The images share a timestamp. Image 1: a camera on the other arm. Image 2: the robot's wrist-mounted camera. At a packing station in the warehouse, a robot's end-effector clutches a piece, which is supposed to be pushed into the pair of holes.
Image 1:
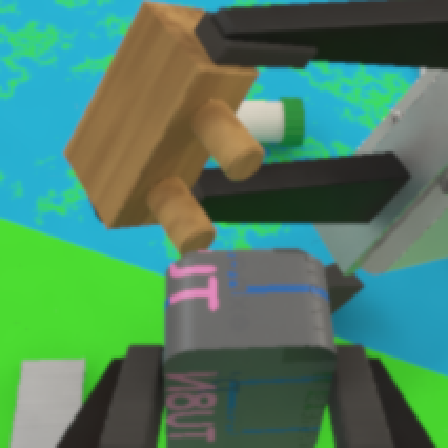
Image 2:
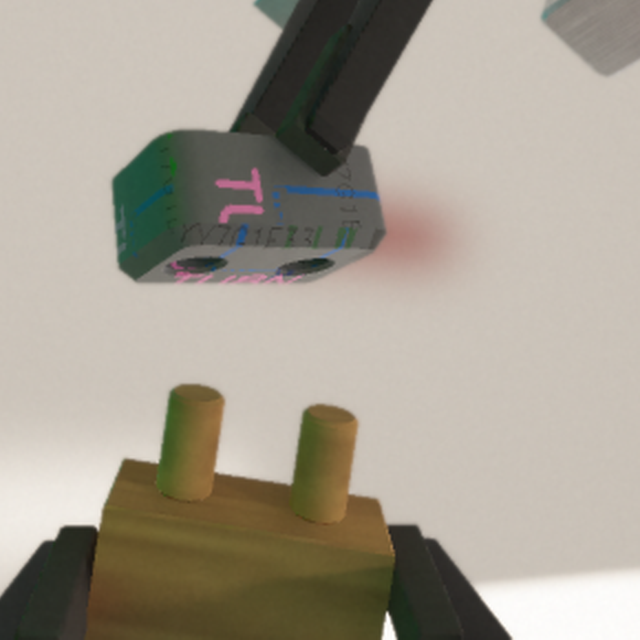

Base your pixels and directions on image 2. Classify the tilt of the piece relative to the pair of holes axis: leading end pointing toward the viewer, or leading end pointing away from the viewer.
Toward
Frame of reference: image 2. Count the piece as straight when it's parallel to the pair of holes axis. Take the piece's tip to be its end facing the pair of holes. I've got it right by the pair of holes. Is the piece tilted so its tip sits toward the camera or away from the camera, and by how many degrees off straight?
Tip toward the camera, 25°
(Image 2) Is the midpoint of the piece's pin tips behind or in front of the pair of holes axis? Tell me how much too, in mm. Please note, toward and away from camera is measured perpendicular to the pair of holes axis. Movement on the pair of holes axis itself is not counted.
Behind, 2 mm
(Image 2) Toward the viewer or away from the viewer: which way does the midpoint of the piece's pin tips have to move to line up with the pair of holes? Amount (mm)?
Toward, 2 mm
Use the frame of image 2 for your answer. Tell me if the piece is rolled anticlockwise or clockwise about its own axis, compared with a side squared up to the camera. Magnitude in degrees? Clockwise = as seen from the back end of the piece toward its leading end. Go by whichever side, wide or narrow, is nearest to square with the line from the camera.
Clockwise, 2°
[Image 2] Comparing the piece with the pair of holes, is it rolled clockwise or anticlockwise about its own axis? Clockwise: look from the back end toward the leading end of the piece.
Anticlockwise
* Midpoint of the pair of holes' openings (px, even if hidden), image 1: (239, 307)
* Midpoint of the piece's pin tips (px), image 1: (223, 205)
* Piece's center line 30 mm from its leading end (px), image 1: (147, 100)
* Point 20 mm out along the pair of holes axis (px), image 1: (233, 202)
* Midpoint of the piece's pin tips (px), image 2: (264, 402)
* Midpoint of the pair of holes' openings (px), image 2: (251, 266)
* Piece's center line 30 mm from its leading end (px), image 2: (233, 609)
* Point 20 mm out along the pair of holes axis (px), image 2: (271, 406)
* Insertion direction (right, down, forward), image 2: [-0.13, -0.90, 0.41]
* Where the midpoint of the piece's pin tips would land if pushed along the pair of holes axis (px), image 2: (245, 270)
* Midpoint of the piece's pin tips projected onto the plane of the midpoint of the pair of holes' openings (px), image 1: (227, 307)
